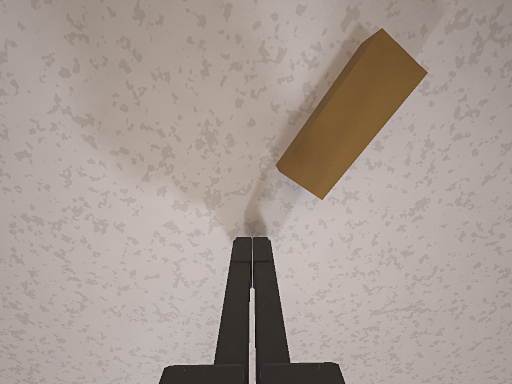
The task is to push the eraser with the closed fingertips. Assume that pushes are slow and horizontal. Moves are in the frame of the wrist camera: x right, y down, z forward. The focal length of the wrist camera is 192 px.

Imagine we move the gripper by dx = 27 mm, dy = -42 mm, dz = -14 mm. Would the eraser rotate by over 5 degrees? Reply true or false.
false

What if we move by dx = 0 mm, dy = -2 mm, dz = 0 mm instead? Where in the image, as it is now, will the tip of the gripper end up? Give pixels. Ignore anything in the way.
(252, 246)

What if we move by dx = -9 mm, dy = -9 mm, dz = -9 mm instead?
(233, 237)

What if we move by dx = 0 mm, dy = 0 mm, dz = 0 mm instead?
(252, 250)
